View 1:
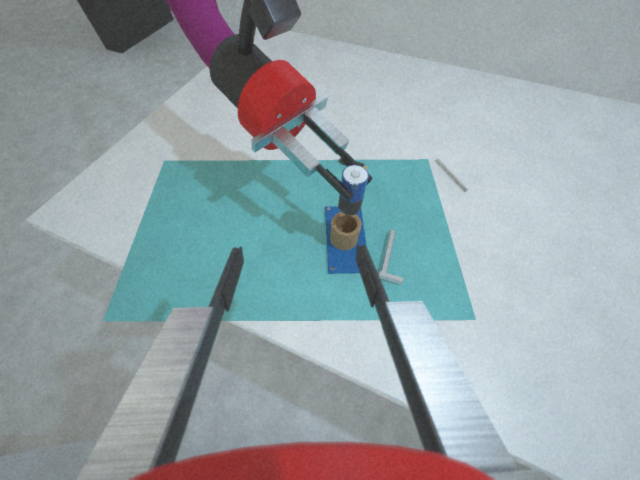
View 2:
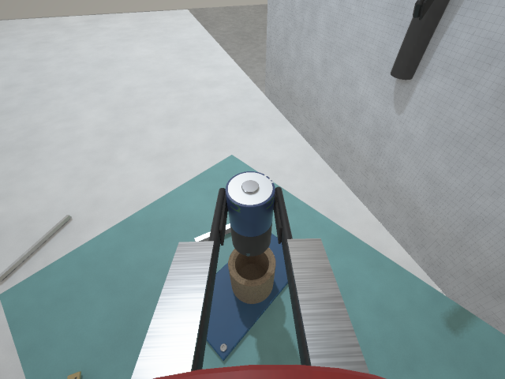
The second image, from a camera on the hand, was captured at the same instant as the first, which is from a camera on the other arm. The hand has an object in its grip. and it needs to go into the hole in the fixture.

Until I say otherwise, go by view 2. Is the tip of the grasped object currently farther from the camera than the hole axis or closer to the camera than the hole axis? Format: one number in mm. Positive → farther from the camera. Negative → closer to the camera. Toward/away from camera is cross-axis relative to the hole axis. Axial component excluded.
0.0
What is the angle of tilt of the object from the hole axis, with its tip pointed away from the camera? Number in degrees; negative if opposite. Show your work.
If it were straight, the object would be seen about 31° from end-on
It's seen about 32° from end-on
Its top leans 32 - 31 = 1° farther from the camera, so its tip points closer to the camera
=> -1
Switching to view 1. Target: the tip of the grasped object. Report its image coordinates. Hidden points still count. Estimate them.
x=349, y=206
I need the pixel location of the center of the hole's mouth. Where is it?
x=346, y=222
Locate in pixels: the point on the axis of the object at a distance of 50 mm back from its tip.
x=355, y=174
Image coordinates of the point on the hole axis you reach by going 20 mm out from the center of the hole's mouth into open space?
x=348, y=213
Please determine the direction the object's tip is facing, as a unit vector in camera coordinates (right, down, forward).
[0.00, 0.49, 0.87]
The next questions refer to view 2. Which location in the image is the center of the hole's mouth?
x=252, y=262
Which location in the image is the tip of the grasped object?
x=251, y=238
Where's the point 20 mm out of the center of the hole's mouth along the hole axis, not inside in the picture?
x=251, y=249
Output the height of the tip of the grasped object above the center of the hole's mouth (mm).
33.6 mm
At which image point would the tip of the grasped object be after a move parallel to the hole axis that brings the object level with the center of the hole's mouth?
x=252, y=262
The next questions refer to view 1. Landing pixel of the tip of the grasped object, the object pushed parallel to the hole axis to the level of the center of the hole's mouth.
x=346, y=222
